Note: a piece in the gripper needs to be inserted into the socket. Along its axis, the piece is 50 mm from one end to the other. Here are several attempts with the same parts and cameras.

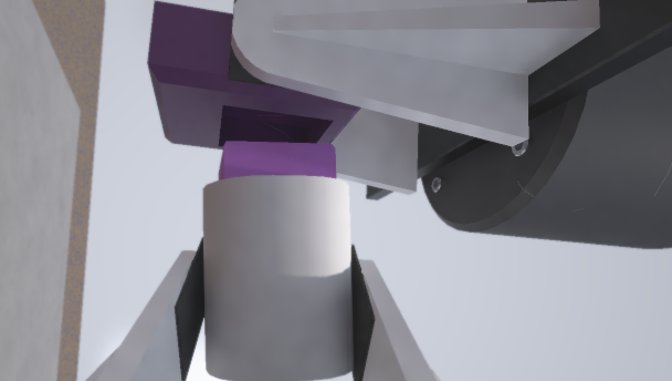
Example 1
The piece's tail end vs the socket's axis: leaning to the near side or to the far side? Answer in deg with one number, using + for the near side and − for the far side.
-4
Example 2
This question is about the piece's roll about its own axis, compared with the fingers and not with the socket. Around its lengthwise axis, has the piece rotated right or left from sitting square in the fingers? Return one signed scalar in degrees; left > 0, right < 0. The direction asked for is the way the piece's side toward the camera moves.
-11
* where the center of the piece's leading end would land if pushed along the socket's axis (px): [272, 130]

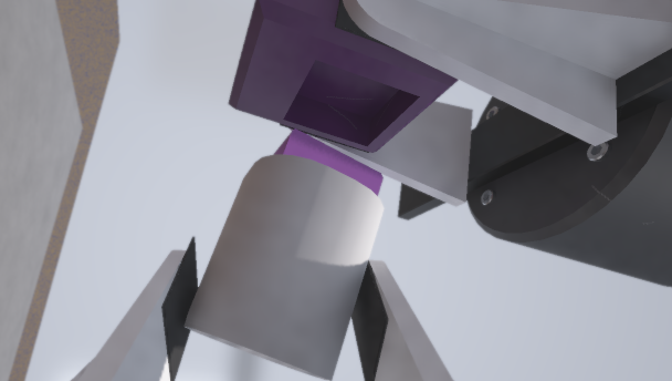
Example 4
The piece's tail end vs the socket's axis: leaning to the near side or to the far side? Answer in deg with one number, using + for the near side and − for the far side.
2
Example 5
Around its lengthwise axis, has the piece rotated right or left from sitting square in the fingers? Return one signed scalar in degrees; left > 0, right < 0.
-19
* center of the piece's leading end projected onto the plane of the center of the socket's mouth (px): [326, 124]

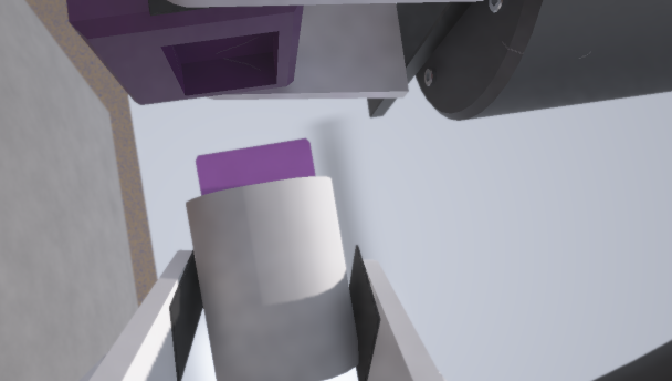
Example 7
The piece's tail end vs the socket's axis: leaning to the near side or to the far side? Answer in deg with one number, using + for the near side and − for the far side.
-3
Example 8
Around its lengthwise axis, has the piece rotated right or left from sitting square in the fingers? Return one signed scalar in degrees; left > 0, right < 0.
-5
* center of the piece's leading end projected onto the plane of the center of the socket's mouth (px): [239, 65]

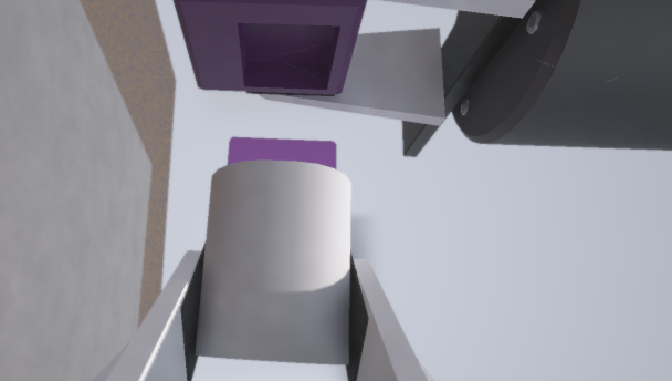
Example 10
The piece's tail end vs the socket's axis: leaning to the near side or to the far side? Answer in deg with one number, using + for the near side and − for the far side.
0
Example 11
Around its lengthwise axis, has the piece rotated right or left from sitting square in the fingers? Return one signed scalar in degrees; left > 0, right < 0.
0
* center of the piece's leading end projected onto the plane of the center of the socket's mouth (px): [287, 59]

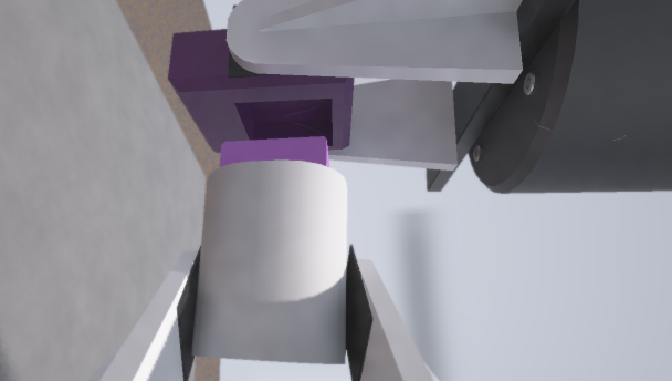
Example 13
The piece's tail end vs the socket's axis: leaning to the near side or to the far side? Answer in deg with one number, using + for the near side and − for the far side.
1
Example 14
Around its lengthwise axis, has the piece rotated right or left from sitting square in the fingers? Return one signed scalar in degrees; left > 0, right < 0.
10
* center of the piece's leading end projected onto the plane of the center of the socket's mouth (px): [283, 109]

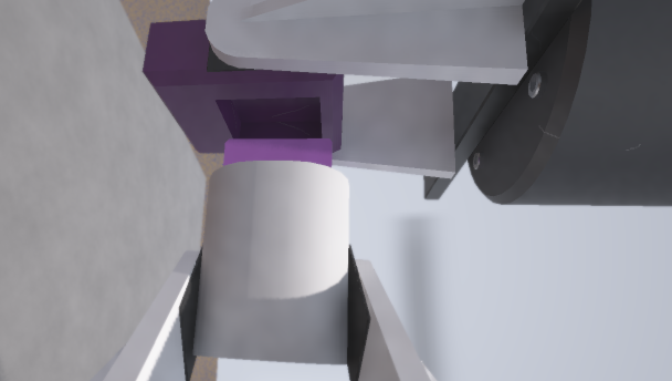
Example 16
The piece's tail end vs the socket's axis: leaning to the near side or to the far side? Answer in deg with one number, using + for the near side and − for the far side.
0
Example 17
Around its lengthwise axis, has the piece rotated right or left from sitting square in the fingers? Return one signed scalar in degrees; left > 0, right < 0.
5
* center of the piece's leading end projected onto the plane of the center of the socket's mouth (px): [284, 125]

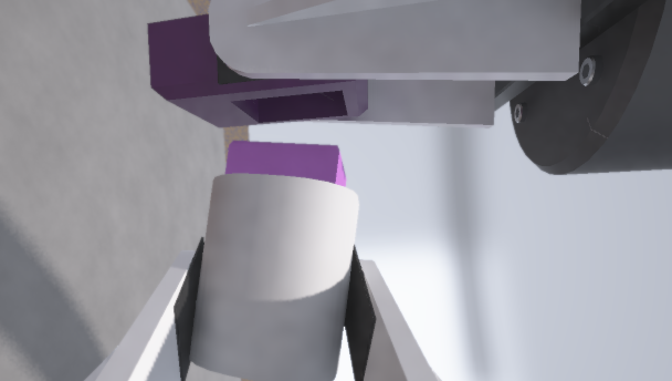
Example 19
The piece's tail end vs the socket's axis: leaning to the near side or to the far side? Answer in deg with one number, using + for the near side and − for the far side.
9
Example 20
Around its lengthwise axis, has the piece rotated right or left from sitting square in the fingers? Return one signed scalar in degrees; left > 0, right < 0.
13
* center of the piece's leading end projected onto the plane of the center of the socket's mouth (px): [292, 105]

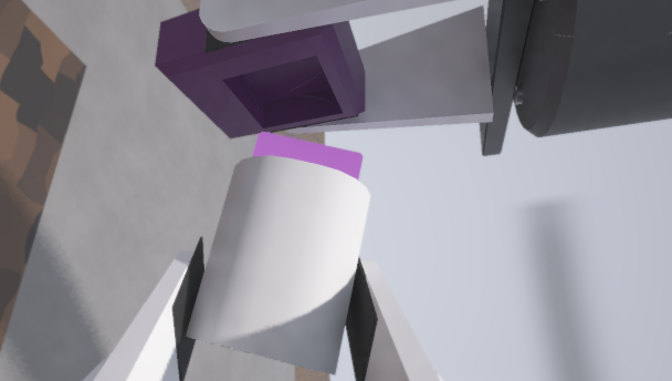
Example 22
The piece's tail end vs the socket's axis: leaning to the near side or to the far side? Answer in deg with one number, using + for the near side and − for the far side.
2
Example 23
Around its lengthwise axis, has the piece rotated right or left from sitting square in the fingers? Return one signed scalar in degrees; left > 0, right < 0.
-1
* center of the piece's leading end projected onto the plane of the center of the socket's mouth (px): [308, 97]
